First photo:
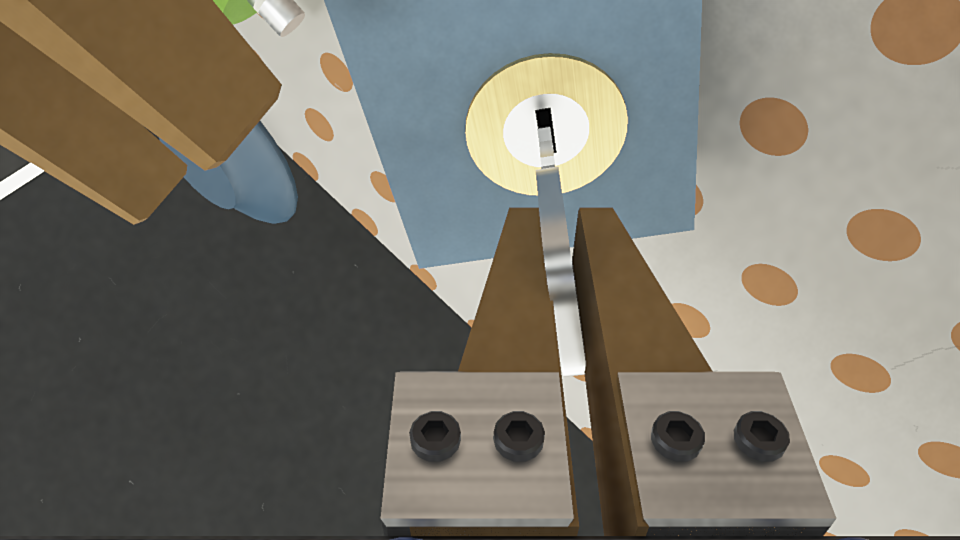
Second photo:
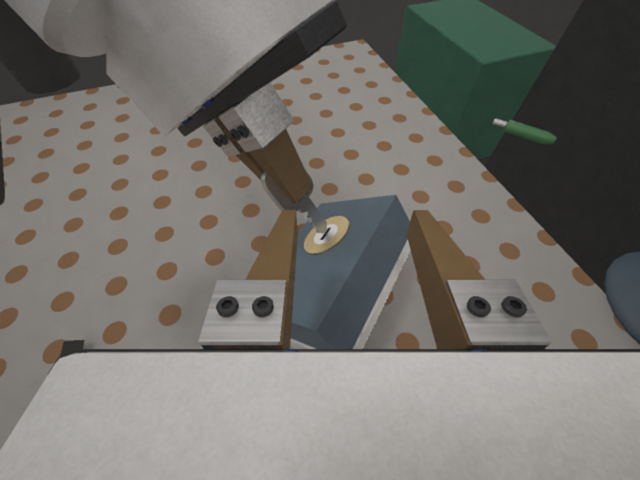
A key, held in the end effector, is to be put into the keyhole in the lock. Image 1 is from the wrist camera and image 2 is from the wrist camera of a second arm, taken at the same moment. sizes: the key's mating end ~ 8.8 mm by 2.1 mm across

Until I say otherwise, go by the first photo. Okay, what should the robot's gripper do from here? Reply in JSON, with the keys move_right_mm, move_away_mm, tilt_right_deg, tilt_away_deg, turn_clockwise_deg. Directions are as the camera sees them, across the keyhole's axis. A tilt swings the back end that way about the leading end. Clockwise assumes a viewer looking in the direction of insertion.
{"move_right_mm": 0.3, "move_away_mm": 0.1, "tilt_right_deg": 0, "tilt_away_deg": 0, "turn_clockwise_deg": 0}
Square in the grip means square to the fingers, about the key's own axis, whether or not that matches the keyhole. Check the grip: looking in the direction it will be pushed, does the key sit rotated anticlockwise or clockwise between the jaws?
It sits rotated anticlockwise between the jaws.
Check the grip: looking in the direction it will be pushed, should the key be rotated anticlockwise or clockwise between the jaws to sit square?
It should be rotated clockwise between the jaws.
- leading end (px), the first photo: (545, 137)
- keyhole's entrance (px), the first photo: (546, 131)
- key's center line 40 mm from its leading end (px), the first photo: (566, 310)
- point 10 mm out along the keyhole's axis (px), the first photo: (550, 166)
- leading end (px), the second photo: (324, 231)
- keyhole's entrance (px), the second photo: (325, 233)
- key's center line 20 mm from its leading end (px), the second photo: (303, 203)
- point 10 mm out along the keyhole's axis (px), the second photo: (315, 220)
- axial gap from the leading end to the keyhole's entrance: 2 mm
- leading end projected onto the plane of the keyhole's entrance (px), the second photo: (325, 234)
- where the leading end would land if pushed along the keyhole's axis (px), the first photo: (544, 131)
